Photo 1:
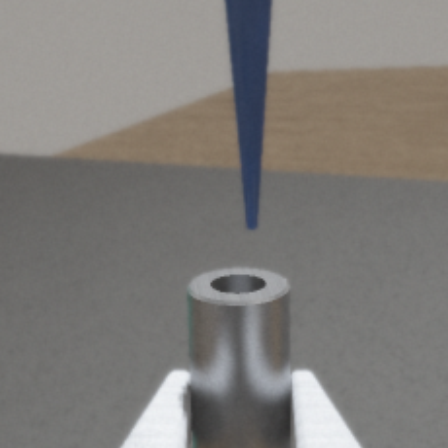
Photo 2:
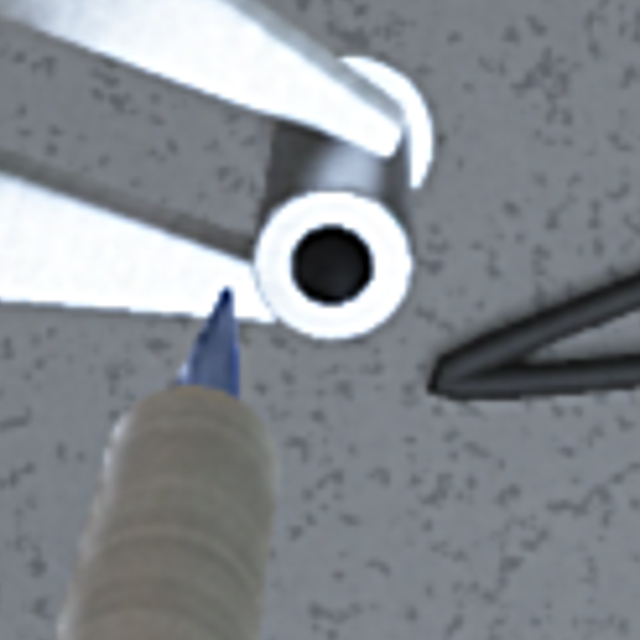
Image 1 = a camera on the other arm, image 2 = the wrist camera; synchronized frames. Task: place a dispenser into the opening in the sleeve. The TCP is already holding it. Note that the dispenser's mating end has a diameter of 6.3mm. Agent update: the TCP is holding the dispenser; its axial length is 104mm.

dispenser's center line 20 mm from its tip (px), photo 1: [249, 46]
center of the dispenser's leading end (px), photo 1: [252, 227]
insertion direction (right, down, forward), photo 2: [0.09, -0.35, 0.93]
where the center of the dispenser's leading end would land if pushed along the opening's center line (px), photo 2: [234, 256]
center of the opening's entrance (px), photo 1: [238, 283]
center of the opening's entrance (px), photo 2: [331, 265]
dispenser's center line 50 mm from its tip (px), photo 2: [171, 573]
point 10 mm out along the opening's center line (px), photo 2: [327, 307]
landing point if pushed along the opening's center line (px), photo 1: [253, 305]
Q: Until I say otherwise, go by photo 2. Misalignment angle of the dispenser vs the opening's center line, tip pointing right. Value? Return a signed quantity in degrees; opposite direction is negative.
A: 0
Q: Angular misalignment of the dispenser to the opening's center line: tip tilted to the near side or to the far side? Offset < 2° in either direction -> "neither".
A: neither
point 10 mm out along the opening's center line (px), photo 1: [236, 203]
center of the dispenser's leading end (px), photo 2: [226, 294]
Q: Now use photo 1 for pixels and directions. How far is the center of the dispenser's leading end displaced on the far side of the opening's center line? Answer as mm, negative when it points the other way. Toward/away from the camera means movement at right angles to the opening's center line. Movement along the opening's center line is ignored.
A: -7
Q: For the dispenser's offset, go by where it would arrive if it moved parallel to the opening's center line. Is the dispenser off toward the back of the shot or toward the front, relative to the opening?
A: Toward the front
